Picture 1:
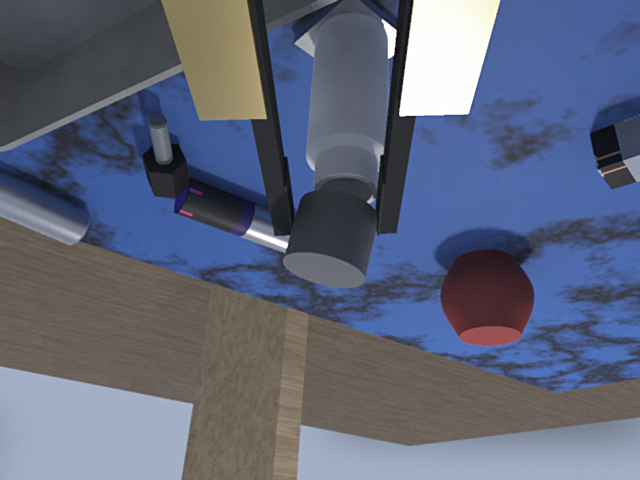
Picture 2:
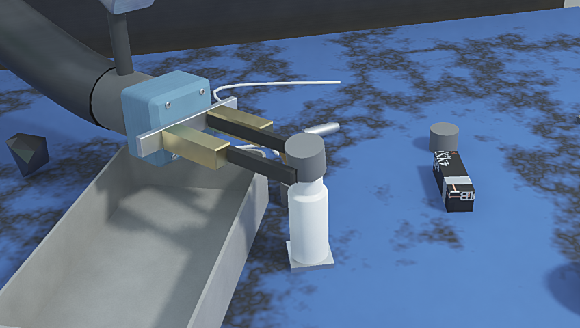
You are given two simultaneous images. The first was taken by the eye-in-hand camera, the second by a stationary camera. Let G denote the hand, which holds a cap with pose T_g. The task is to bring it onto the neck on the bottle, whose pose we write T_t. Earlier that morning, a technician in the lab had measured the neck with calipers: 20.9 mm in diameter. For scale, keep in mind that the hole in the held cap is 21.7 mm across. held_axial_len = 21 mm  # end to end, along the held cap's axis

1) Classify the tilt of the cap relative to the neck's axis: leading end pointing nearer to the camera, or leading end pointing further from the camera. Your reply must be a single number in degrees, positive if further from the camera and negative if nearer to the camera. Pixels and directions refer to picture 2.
10
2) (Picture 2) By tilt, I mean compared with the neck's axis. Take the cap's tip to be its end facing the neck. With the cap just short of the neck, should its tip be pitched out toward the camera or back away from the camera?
Out toward the camera
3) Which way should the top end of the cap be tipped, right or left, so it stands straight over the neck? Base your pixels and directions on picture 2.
It should be tipped right.
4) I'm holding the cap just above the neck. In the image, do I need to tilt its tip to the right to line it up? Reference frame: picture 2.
No
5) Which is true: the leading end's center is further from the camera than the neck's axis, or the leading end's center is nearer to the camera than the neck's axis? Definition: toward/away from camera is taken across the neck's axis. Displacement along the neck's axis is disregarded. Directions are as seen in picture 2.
Nearer
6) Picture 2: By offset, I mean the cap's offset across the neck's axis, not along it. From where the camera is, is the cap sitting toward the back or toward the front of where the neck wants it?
front
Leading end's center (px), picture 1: (339, 210)
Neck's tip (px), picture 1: (345, 192)
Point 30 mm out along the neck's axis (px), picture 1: (341, 278)
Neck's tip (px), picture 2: (307, 174)
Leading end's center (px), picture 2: (307, 169)
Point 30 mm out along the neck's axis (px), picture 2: (305, 135)
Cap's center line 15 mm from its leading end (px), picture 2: (305, 152)
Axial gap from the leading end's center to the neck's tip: 5.5 mm
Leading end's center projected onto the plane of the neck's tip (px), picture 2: (307, 176)
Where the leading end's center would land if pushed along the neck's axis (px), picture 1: (339, 195)
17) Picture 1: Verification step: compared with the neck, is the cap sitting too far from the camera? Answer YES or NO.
YES
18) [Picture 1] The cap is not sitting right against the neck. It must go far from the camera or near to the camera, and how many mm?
Near to the camera, by 1.9 mm.
